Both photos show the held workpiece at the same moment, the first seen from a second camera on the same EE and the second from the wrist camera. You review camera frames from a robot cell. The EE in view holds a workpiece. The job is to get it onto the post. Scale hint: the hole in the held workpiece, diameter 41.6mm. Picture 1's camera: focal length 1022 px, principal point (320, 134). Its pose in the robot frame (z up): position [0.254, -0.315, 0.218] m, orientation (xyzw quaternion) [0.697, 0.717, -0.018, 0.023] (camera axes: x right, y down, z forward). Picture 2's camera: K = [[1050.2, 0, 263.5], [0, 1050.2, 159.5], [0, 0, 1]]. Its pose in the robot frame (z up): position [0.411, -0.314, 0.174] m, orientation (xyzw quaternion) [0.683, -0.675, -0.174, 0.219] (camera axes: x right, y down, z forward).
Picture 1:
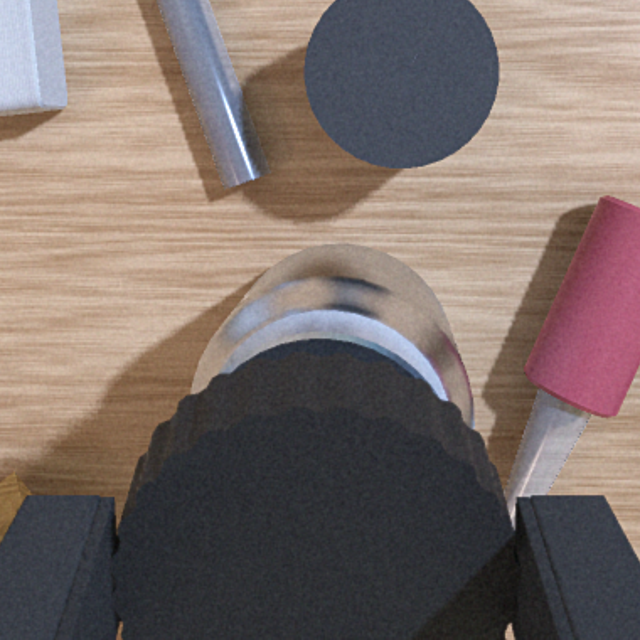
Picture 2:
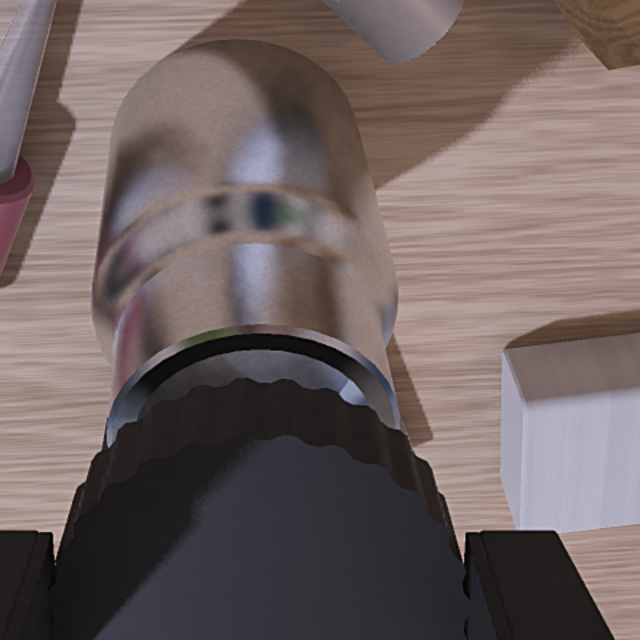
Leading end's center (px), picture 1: (316, 519)
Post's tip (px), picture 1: (321, 472)
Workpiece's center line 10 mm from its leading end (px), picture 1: (315, 575)
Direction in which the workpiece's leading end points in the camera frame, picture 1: [0.00, -0.28, 0.96]
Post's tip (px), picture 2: (254, 440)
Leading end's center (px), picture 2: (259, 551)
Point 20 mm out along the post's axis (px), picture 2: (263, 567)
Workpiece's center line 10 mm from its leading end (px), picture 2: (258, 608)
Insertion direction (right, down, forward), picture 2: [-0.06, -0.53, 0.84]
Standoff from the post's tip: 18 mm
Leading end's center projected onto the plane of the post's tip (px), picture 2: (252, 441)
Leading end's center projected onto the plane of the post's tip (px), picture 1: (323, 472)
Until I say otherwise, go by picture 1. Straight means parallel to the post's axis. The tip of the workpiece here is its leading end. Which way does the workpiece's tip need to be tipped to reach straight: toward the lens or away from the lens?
Away from the lens, by 15°.
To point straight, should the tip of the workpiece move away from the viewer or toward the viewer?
away
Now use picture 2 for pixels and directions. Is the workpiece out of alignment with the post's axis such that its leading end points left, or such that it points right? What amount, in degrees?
Right, 3°
